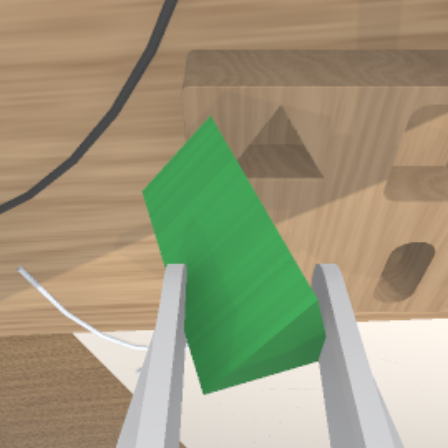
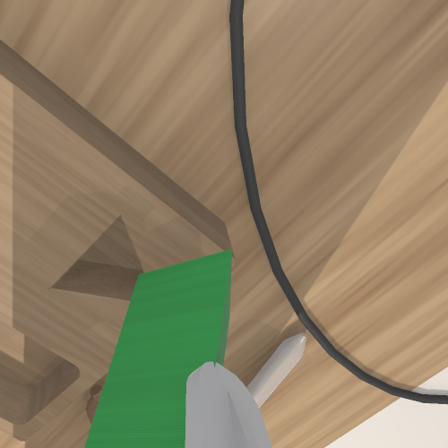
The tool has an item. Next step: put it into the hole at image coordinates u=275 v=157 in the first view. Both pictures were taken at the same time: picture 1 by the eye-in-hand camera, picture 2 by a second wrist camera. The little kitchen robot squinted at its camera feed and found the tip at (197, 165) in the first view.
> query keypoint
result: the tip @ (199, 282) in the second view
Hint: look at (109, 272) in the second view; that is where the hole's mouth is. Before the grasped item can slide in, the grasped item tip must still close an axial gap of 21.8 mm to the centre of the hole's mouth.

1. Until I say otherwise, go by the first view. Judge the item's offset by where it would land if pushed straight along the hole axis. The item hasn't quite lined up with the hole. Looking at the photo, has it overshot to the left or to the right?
It has overshot to the left.

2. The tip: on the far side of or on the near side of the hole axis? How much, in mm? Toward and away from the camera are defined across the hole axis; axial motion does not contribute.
near side, 17.5 mm

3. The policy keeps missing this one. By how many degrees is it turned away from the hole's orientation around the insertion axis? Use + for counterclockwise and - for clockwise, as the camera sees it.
-14.7°

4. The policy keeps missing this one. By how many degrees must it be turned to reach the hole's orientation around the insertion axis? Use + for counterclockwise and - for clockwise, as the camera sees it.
14.7°

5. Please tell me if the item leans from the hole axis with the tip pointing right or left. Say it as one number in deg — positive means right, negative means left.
-20.3

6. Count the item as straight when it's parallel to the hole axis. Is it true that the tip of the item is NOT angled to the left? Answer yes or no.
no

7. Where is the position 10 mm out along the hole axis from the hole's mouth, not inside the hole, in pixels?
(277, 174)

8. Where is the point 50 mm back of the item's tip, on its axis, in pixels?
(254, 287)

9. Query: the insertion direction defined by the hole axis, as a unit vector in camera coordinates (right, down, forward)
[0.00, -0.65, 0.76]

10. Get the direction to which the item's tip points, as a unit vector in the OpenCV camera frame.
[-0.35, -0.61, 0.71]

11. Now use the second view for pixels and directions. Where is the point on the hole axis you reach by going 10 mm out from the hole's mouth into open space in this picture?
(107, 288)

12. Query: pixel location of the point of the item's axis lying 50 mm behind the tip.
(169, 431)

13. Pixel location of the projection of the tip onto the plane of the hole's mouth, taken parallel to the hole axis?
(193, 246)

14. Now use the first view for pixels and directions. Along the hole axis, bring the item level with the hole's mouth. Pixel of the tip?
(200, 127)
